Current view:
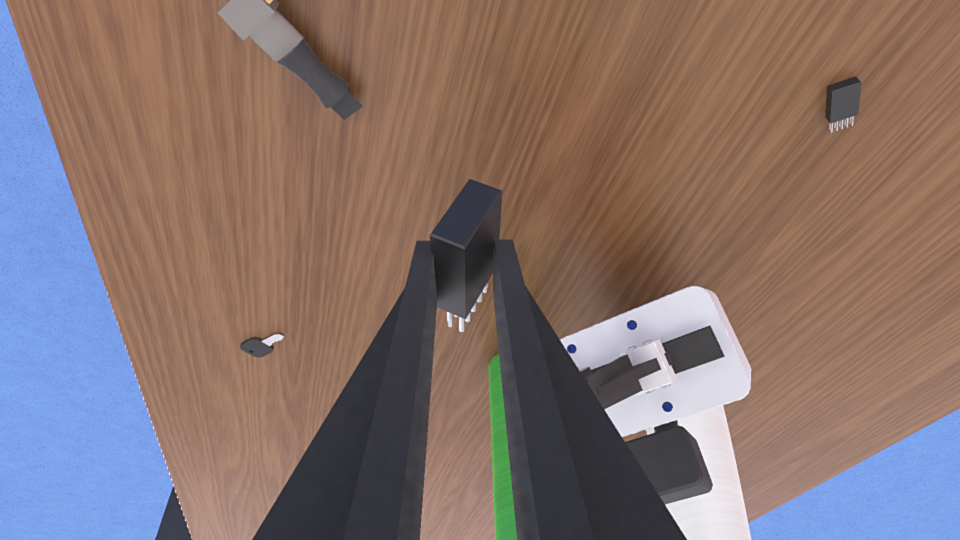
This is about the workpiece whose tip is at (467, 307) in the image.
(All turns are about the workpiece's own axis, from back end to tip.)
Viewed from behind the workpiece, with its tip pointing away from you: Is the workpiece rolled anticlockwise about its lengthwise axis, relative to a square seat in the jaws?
No
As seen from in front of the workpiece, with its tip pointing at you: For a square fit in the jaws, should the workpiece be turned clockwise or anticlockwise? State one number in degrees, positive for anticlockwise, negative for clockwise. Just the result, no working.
-27
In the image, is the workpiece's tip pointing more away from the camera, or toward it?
Away
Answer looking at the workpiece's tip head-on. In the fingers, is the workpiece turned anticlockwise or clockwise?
Anticlockwise
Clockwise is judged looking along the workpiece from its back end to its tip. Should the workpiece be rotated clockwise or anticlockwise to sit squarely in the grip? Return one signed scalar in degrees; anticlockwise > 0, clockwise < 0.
27
